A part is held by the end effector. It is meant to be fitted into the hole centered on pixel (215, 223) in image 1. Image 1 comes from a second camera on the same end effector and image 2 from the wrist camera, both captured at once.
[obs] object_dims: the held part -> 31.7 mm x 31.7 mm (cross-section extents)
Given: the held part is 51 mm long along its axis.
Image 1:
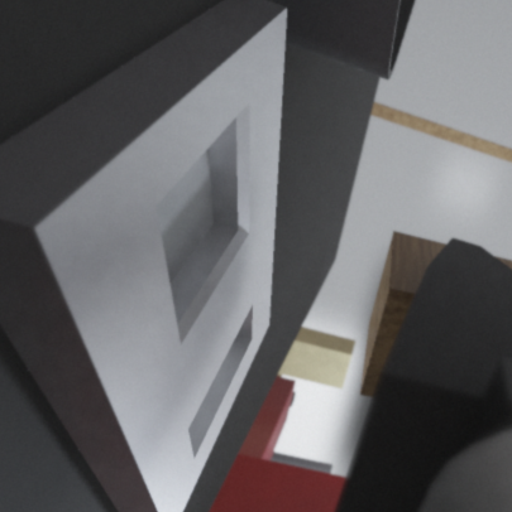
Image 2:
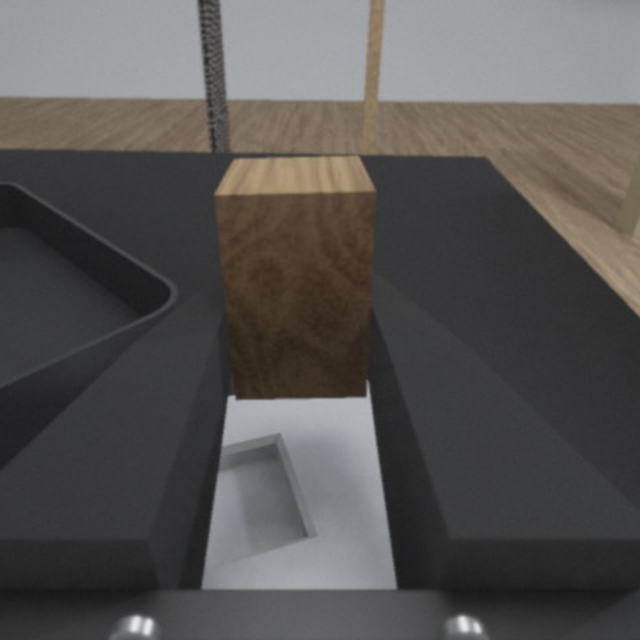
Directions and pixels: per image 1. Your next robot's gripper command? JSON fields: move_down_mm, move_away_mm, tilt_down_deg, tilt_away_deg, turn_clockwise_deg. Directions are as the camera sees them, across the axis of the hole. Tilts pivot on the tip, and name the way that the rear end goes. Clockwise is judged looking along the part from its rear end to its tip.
{"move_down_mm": -8.8, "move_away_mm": -21.5, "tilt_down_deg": 3, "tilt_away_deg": -3, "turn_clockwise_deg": -17}
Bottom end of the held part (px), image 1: (377, 308)
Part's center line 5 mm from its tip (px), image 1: (396, 312)
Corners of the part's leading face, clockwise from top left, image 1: (393, 230), (389, 287), (359, 395), (368, 323)
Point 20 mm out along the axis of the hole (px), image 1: (312, 251)
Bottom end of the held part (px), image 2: (300, 360)
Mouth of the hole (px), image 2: (235, 495)
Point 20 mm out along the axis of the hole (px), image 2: (230, 445)
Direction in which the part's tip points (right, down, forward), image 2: [0.02, 0.90, 0.43]
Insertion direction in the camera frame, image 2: [0.00, 0.87, 0.49]
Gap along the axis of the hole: 37.0 mm
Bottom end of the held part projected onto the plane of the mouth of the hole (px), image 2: (300, 454)
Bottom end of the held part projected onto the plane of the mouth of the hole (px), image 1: (233, 269)
